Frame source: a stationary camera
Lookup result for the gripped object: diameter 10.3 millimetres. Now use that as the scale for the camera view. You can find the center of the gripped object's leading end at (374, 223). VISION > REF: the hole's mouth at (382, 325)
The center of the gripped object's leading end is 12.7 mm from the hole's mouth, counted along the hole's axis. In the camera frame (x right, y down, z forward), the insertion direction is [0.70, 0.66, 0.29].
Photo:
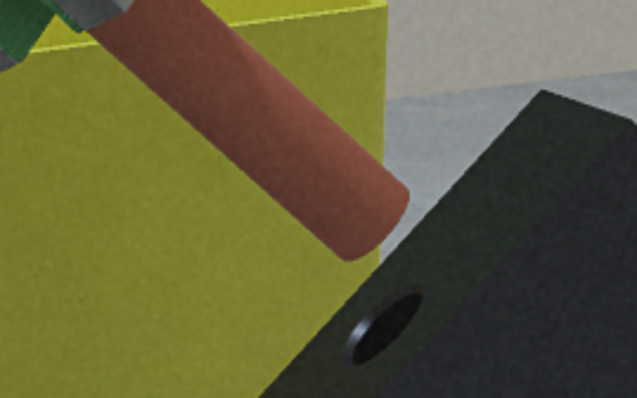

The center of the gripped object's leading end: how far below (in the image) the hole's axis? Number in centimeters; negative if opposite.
-0.71

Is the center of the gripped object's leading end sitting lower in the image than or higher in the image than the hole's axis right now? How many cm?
0.71 cm higher

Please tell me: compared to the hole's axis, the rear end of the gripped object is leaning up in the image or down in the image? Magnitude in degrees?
2 deg down

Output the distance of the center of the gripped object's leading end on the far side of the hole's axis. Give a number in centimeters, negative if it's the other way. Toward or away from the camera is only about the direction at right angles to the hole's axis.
-1.13

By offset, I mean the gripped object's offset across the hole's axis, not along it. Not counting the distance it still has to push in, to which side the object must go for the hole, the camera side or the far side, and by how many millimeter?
To the far side, 11.3 mm.

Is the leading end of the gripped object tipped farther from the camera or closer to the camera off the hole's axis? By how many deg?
4 deg farther
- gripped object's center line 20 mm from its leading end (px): (241, 104)
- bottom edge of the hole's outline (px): (348, 359)
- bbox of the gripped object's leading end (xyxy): [338, 185, 409, 261]
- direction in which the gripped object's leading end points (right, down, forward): [0.71, 0.61, 0.35]
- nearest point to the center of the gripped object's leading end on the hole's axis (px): (303, 248)
